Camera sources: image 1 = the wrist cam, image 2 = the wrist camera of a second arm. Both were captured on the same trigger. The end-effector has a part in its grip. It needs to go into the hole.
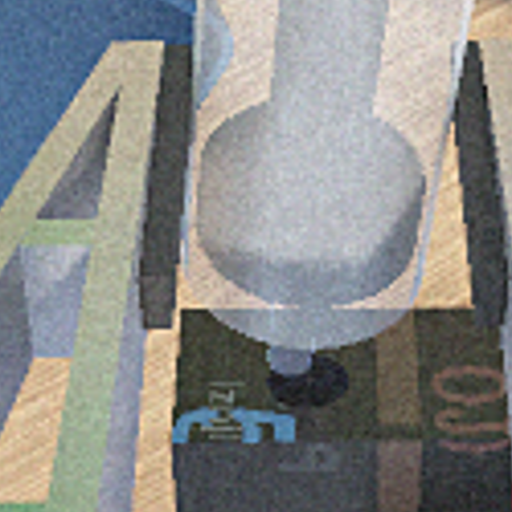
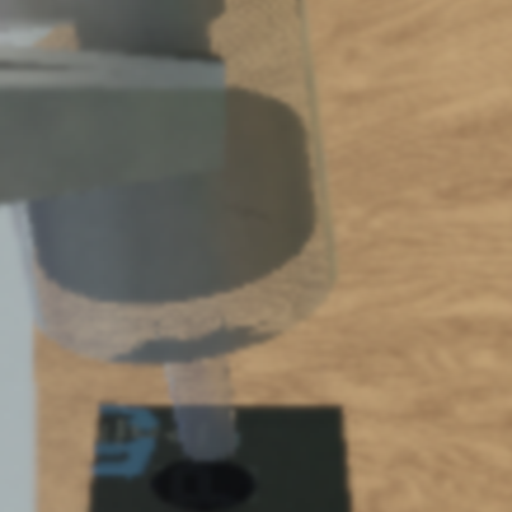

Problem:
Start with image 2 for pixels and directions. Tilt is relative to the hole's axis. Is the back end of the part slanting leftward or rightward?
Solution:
It slants leftward.

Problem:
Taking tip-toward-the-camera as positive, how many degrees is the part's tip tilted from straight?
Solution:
-6 degrees

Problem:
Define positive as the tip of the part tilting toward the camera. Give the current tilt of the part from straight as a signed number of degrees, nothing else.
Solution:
-6

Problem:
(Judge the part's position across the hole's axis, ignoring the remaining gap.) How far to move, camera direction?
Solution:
2 mm toward the camera.

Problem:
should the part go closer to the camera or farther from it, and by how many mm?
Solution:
closer to the camera, 2 mm

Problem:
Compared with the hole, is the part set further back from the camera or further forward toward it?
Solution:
Further back
